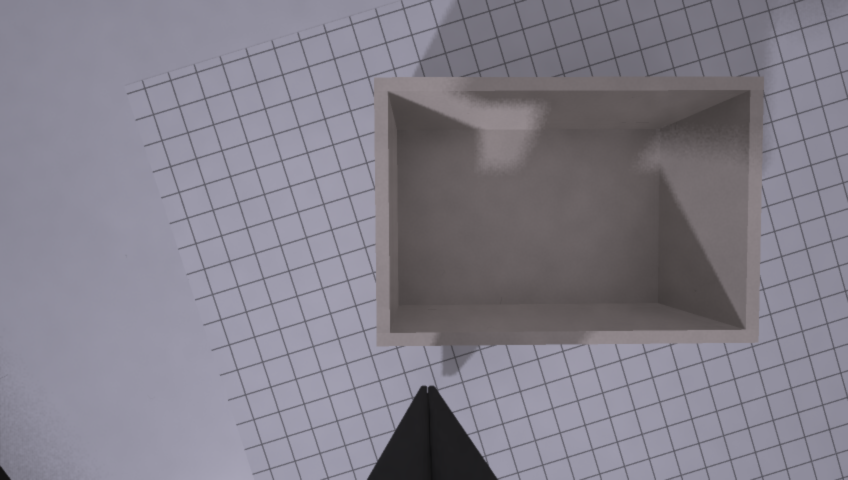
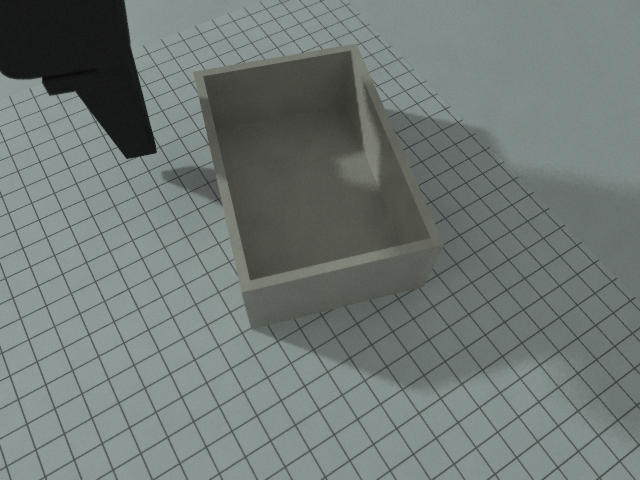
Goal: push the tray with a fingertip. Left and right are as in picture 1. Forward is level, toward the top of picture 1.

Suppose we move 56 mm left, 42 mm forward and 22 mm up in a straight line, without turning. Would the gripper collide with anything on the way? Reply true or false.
false
